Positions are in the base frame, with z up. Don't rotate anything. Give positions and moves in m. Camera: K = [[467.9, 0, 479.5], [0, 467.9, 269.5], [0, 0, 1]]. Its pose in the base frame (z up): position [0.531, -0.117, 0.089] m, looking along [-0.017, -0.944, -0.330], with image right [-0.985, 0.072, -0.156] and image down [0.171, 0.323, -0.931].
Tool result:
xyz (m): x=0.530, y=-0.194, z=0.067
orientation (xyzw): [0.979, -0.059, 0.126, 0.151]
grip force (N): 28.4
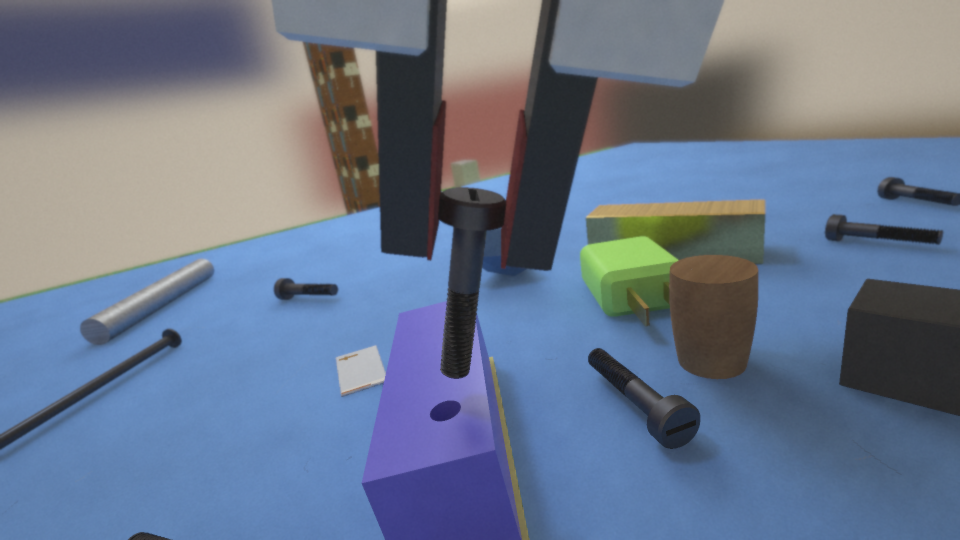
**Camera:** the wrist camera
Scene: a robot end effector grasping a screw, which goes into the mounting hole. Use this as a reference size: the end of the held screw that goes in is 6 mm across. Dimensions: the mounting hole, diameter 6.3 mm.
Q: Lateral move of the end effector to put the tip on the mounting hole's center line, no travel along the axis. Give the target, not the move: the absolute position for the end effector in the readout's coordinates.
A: x=0.534, y=-0.191, z=0.067
